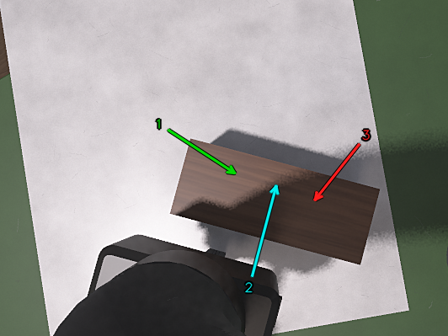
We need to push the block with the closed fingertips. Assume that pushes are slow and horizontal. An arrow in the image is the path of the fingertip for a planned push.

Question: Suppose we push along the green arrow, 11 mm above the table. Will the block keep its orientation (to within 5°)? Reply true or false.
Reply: true
